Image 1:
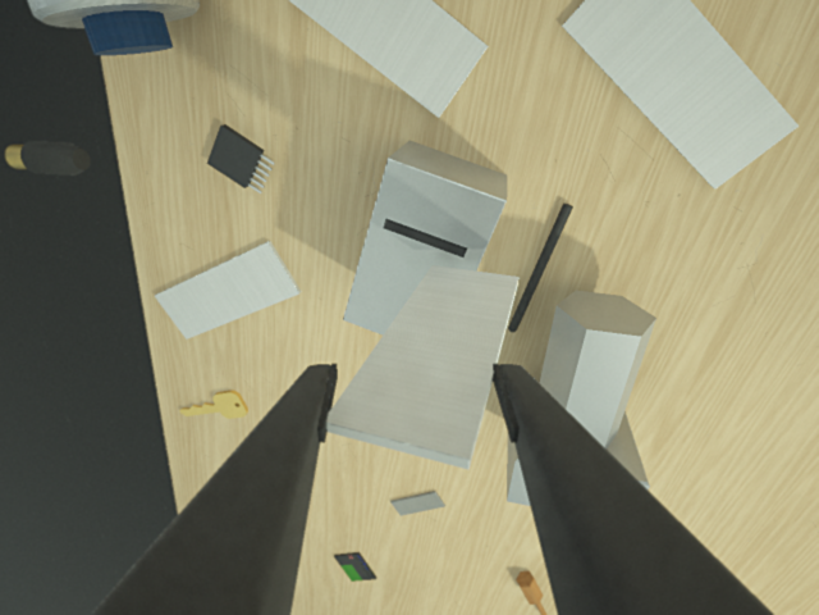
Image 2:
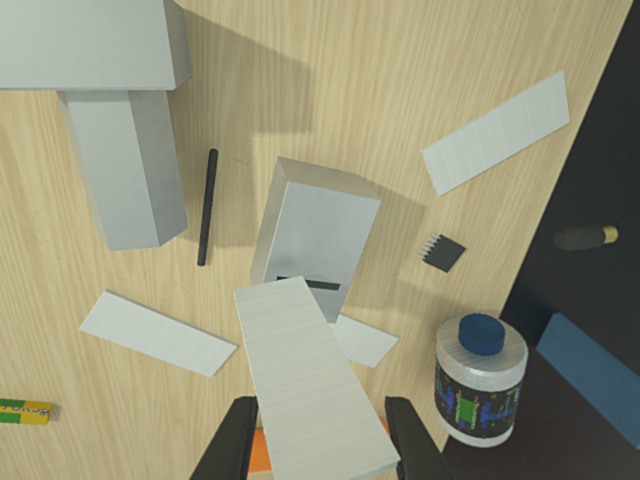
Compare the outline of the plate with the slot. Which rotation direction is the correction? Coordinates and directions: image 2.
Clockwise
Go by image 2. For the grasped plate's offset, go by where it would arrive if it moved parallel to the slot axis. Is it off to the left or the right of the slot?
left
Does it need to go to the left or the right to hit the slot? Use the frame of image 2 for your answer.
right
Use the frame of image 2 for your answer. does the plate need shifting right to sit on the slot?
yes
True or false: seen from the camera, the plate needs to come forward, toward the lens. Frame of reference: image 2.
False
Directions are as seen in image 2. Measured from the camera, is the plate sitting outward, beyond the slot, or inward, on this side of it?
Inward
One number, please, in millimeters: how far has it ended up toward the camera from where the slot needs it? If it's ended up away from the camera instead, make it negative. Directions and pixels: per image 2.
+12.5 mm
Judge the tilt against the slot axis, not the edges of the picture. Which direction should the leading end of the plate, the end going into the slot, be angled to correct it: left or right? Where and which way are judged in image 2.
right
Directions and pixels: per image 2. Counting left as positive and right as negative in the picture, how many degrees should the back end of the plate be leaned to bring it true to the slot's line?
7°
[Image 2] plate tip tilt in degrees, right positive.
-7
